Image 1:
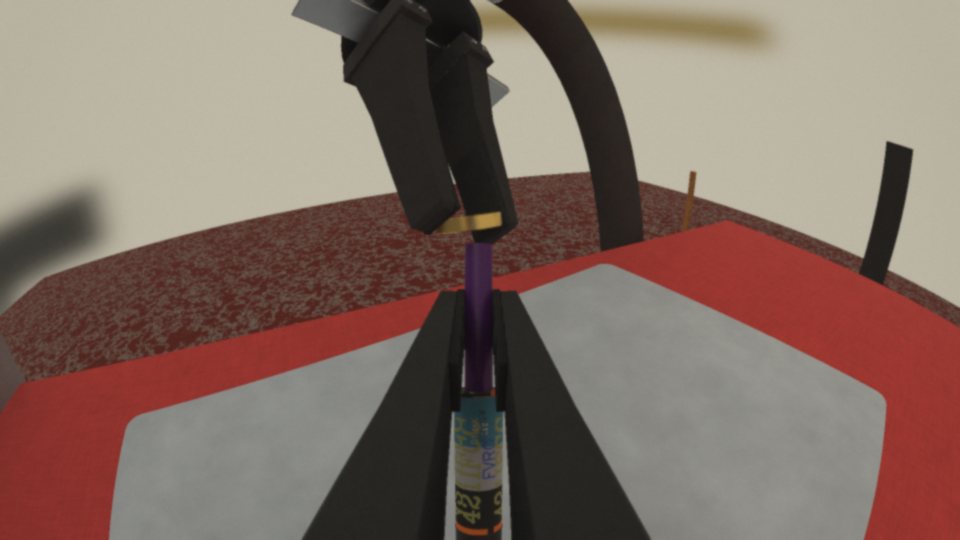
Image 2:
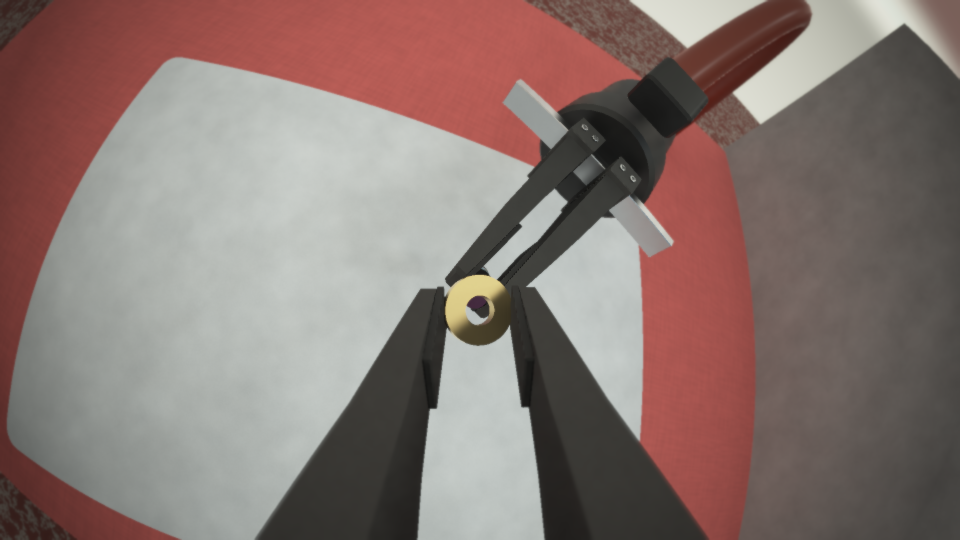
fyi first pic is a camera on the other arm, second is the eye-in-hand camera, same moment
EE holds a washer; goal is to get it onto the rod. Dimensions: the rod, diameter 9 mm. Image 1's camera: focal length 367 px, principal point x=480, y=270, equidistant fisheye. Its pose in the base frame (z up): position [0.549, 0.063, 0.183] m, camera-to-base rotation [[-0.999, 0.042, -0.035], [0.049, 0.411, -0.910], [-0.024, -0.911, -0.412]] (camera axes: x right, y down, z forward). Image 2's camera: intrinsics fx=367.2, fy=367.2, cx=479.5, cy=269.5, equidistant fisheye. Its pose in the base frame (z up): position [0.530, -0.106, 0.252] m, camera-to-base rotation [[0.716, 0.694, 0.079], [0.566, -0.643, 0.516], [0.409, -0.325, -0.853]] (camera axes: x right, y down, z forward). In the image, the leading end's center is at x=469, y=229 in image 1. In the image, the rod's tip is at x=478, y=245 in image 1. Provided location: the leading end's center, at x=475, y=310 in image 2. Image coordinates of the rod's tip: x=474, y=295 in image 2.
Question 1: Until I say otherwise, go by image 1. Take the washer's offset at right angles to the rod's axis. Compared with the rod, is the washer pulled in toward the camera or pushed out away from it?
Pushed out
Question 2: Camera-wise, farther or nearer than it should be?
Farther
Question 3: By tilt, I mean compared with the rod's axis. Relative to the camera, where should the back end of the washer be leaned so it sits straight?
Away from the camera
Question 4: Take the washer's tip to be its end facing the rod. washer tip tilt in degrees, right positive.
8.2
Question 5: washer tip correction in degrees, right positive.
-8.2
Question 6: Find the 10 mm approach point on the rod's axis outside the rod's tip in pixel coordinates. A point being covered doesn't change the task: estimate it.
x=478, y=216
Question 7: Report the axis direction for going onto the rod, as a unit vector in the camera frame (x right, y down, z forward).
[0.00, 0.99, -0.15]
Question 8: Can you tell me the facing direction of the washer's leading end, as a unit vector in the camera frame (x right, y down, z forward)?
[0.14, 0.98, 0.17]
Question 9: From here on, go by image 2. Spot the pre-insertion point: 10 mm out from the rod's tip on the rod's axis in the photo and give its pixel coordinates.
x=474, y=299
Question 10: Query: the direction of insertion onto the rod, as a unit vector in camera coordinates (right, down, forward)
[0.00, -0.04, 1.00]
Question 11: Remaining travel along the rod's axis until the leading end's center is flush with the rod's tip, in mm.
6 mm
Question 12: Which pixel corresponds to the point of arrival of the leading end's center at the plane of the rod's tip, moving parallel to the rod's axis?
x=476, y=307
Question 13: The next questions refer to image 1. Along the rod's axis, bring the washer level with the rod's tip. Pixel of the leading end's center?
x=468, y=247
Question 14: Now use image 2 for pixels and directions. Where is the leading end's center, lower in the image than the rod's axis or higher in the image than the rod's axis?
Lower
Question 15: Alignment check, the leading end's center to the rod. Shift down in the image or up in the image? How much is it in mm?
Up, 4 mm
